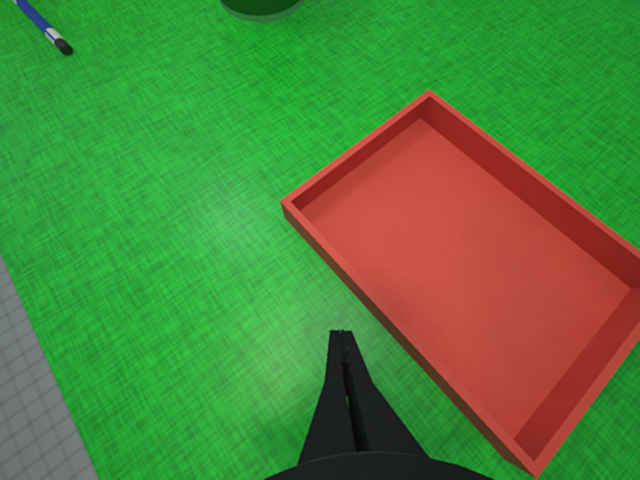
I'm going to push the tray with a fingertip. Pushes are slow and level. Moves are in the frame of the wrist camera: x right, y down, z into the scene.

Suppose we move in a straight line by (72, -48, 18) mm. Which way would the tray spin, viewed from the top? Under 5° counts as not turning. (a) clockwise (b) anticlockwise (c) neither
c
